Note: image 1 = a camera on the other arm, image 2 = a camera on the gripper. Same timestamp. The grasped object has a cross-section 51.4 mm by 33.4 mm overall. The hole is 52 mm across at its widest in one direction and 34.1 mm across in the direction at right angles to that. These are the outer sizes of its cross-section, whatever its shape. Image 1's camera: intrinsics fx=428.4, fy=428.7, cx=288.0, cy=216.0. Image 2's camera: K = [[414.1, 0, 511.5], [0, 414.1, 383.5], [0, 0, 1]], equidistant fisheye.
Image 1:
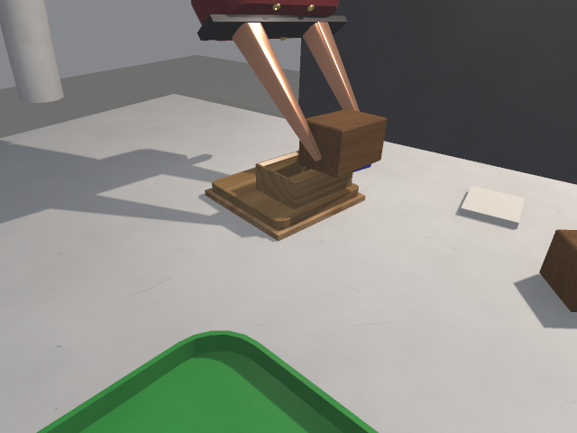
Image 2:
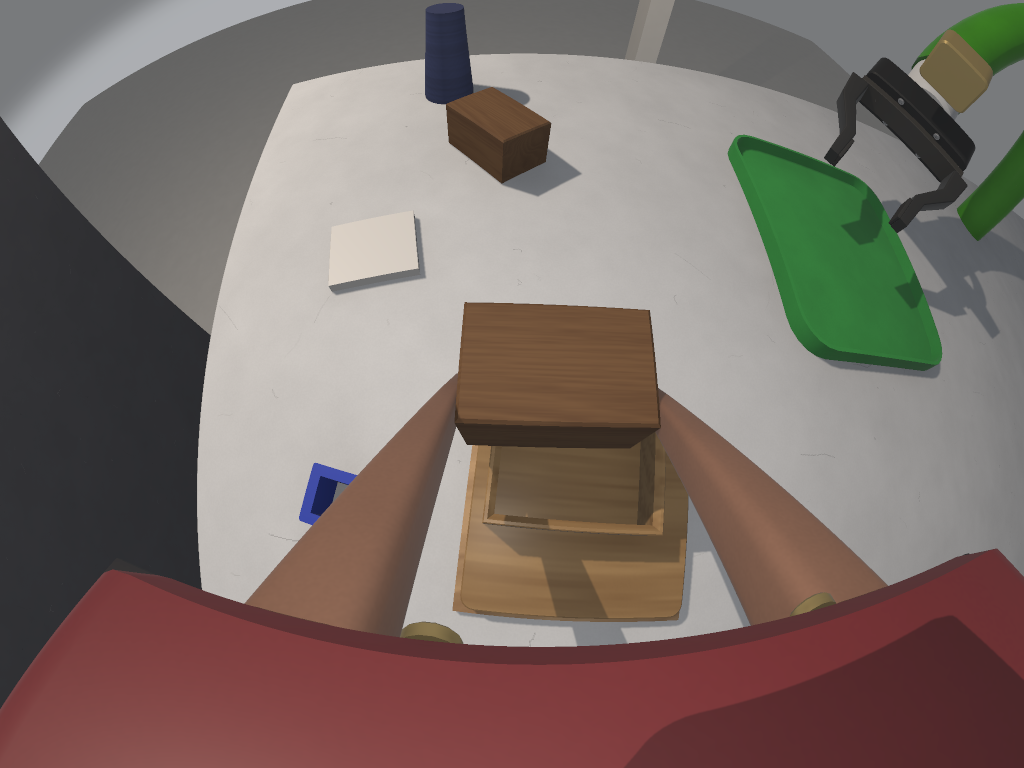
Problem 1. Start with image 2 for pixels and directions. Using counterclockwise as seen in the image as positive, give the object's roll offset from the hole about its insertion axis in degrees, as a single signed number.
4
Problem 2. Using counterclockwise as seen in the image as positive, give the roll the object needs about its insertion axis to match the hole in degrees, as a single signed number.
-4
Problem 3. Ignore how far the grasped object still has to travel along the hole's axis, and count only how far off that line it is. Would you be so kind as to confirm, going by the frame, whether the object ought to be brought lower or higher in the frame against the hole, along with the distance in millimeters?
Lower, 22.7 mm
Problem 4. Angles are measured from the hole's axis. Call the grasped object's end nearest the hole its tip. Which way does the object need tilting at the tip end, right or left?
Left
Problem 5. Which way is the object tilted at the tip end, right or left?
Right
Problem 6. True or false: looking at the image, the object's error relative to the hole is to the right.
False
